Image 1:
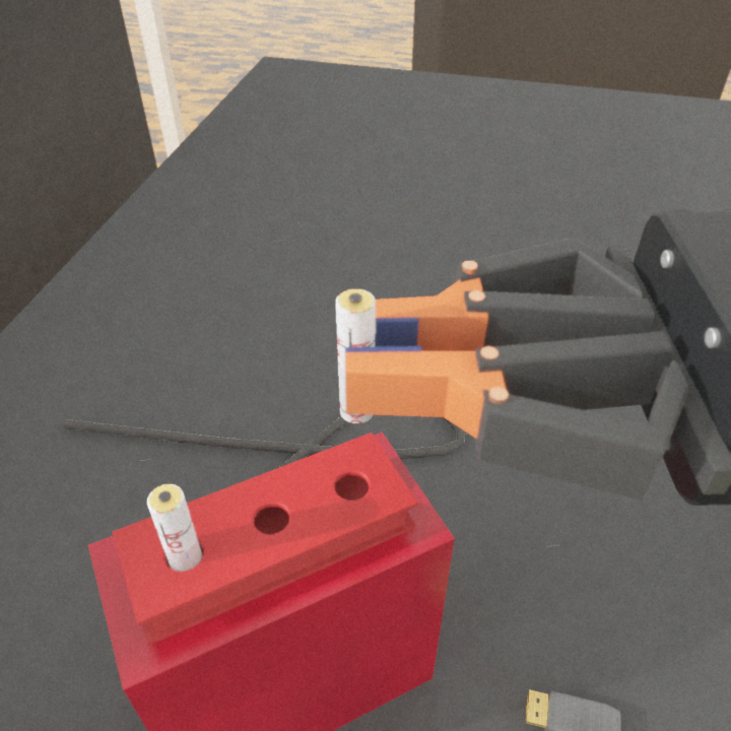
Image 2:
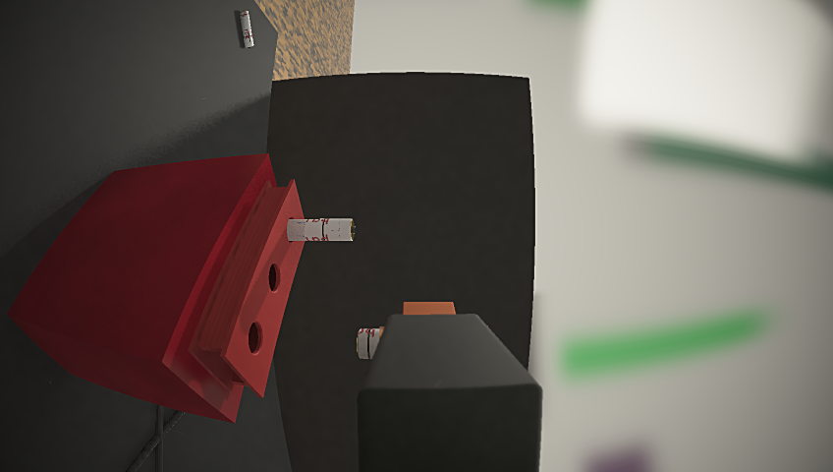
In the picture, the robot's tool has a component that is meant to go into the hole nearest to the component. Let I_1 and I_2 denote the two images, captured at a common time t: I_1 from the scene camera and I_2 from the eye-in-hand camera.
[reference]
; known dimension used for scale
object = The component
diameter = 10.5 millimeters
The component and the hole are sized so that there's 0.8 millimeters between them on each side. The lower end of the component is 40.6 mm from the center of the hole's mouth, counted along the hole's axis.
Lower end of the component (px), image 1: (357,411)
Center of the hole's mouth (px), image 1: (351,485)
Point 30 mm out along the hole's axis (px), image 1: (350,429)
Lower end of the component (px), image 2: (359,343)
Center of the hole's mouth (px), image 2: (255,338)
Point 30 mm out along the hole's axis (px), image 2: (331,343)
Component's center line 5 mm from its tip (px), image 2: (373,344)
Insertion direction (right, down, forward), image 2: [-1.00, 0.00, 0.00]
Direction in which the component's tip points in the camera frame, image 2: [-1.00, 0.00, 0.00]
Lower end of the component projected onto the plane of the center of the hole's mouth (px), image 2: (252,336)
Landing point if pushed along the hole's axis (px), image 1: (358,489)
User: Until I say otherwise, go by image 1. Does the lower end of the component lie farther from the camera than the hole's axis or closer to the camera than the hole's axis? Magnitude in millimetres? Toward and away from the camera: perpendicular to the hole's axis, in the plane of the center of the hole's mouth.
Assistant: Closer, 2.0 mm
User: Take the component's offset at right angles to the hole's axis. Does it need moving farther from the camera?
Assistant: Yes.
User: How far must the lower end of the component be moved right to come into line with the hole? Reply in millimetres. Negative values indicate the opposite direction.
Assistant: -2.2
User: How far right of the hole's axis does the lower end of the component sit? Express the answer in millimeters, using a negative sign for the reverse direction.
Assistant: 2.2
